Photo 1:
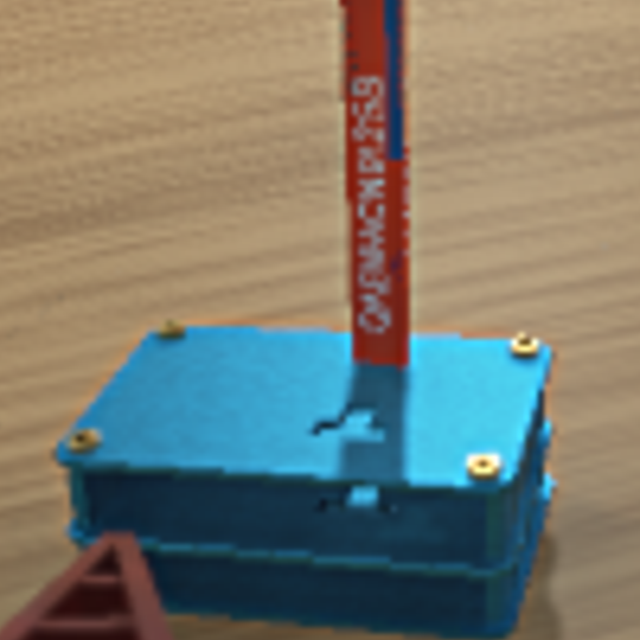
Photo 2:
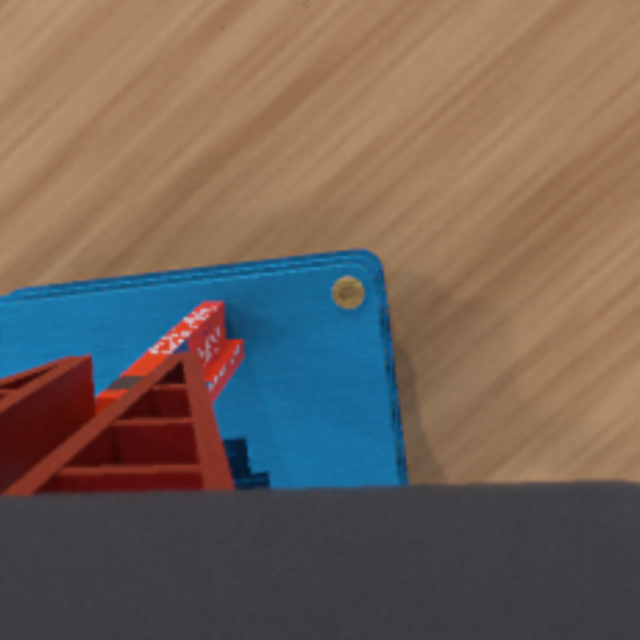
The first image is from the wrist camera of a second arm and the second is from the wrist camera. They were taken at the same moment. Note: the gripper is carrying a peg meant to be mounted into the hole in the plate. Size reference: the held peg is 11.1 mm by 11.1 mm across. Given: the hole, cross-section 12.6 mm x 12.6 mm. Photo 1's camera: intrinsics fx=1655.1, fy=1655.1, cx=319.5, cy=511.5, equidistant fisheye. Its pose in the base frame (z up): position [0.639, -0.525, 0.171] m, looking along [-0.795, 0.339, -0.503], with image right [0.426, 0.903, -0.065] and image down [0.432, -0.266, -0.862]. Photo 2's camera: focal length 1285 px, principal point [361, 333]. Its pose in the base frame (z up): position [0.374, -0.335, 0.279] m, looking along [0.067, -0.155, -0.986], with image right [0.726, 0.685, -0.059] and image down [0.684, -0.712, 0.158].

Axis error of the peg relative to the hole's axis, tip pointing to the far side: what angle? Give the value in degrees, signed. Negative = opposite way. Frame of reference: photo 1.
1

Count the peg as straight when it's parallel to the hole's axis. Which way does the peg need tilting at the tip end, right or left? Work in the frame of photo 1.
Right

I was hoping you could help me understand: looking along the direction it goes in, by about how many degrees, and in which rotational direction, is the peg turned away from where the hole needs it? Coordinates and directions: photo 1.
5° clockwise

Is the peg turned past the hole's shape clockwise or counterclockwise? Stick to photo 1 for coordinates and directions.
clockwise

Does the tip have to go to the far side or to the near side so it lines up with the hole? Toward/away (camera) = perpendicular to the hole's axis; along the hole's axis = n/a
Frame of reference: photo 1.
Near side

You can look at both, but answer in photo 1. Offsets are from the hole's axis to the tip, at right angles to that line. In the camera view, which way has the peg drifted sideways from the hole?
To the right

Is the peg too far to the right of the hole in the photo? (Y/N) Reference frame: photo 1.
Y
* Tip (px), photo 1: [387, 352]
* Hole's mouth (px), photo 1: [355, 419]
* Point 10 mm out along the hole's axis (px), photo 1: [352, 370]
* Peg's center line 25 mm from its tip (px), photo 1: [384, 235]
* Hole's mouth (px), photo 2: [235, 470]
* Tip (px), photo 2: [214, 330]
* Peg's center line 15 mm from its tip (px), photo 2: [203, 342]
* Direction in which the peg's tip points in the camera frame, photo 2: [0.03, -0.16, 0.99]
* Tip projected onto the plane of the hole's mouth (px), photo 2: [215, 329]
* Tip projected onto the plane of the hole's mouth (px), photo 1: [387, 353]
